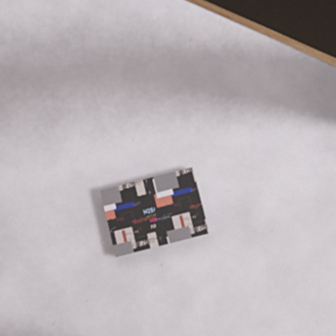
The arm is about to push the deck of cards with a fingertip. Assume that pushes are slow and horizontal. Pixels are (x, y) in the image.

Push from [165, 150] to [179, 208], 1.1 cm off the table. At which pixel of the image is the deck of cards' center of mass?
[155, 211]

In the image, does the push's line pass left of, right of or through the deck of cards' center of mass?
Right of it

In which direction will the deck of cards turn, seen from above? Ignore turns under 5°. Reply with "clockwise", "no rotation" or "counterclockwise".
clockwise
